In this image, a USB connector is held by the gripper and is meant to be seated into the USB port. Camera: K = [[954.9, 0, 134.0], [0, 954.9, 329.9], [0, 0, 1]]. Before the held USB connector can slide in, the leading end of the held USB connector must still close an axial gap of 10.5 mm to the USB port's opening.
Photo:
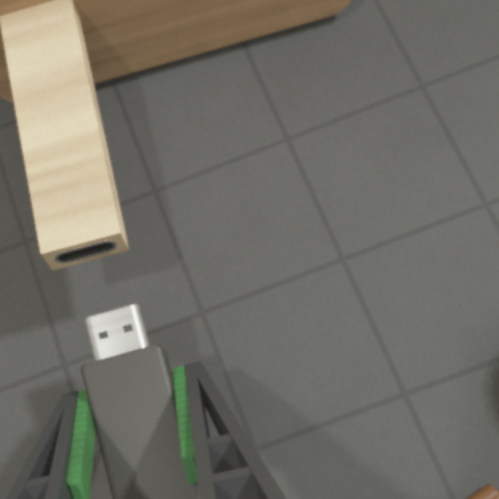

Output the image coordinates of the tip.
[111, 311]
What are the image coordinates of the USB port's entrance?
[85, 252]
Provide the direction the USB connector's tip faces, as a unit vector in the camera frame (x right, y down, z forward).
[-0.25, -0.95, 0.21]
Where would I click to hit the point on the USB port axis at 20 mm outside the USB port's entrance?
[109, 376]
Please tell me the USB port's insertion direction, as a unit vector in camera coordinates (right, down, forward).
[-0.19, -0.91, 0.36]
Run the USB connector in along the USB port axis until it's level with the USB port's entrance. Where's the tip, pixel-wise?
[98, 247]
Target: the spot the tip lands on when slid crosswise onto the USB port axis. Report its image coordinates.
[98, 315]
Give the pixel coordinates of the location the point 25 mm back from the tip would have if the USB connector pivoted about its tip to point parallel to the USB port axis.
[144, 478]
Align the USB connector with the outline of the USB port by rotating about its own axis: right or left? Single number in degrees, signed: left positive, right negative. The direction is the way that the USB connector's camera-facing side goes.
+1.6
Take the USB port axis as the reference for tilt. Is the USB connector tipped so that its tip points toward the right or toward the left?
Its tip points toward the left.
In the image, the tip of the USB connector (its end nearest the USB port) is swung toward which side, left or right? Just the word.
left
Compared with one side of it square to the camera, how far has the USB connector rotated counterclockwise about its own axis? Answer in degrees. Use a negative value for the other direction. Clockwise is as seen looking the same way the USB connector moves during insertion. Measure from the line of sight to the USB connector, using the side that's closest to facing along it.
+5.5
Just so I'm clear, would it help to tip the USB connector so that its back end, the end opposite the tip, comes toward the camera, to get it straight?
Yes
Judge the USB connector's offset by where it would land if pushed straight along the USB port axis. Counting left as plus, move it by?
2.0 mm
